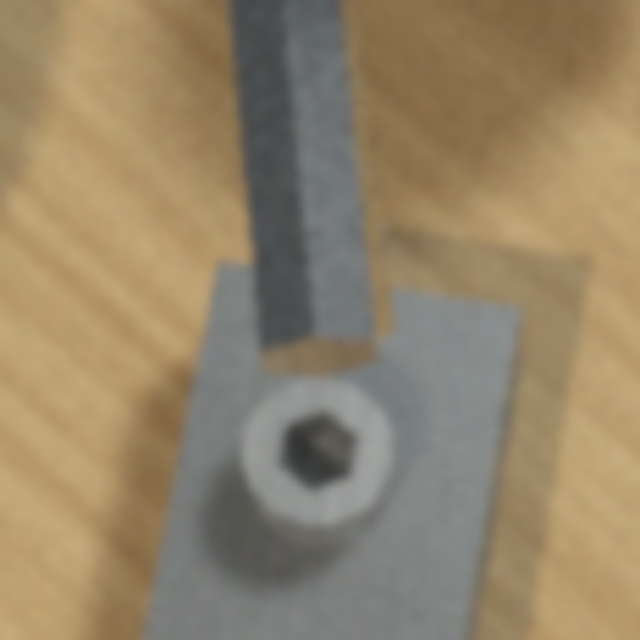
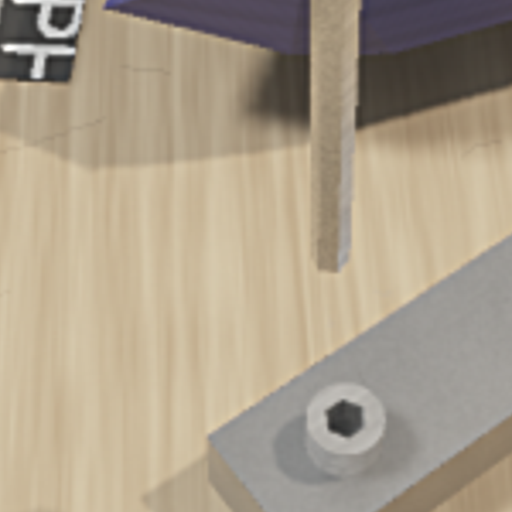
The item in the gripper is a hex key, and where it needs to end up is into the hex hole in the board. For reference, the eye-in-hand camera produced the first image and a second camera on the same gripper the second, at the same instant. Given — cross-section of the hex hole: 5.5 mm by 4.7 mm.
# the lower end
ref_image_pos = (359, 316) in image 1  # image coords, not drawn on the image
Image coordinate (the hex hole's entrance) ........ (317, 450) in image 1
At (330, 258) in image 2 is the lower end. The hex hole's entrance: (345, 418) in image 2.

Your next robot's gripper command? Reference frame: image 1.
Roll the hex key 15.7° clockwise, as seen from its top. Move the hex key 4.3 mm left and 0.7 mm up in the image. Then slide it straight in.
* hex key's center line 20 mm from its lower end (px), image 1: (339, 196)
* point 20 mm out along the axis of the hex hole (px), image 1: (297, 366)
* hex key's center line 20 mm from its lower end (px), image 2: (332, 158)
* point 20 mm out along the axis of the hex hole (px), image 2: (351, 339)
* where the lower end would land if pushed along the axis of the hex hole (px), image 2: (323, 393)
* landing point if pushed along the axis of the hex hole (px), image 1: (383, 459)
